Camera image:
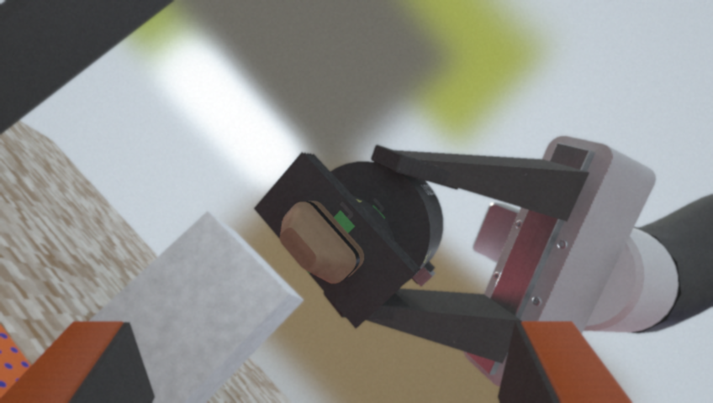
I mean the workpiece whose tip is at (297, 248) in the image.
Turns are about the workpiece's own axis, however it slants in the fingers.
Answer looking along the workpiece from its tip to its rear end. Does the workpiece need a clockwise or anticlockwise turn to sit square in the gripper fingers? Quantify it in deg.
Anticlockwise, 24°
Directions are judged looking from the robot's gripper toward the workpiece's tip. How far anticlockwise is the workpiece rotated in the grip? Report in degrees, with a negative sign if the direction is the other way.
24
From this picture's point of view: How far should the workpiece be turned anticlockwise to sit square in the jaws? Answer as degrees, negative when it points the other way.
24
